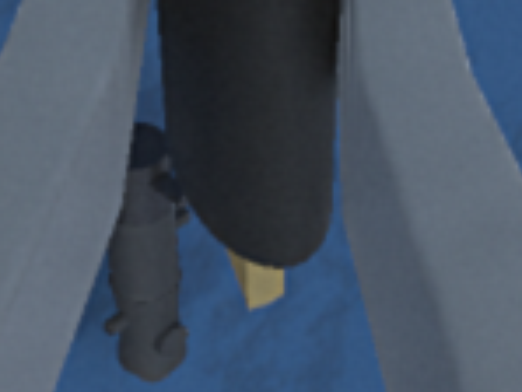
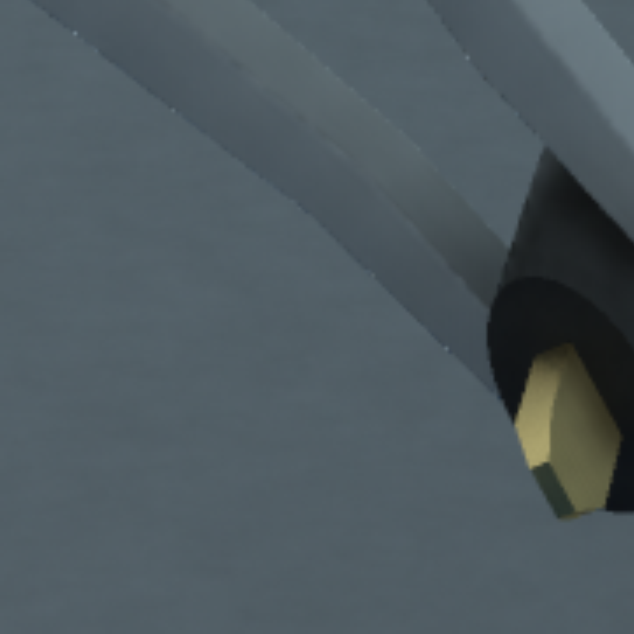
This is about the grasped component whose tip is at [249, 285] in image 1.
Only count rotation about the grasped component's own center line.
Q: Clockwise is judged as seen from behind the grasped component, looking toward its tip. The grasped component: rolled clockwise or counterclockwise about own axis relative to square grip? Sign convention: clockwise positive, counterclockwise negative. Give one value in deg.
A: -20
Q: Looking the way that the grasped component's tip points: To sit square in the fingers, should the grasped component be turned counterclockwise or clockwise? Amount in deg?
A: 20 degrees clockwise
